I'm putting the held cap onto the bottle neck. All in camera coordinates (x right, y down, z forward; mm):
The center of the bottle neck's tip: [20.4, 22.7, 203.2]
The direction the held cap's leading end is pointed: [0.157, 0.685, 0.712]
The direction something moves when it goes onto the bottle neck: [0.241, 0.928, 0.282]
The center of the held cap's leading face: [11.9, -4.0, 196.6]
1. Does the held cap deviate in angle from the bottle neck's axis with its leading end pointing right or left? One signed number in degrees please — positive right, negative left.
-3
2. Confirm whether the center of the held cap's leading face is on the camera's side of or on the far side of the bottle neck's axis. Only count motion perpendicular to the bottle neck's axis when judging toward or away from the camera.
Far side
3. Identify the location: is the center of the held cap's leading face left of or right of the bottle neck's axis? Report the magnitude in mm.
2 mm left
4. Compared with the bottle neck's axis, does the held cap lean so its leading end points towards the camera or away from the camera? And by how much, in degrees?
29° away
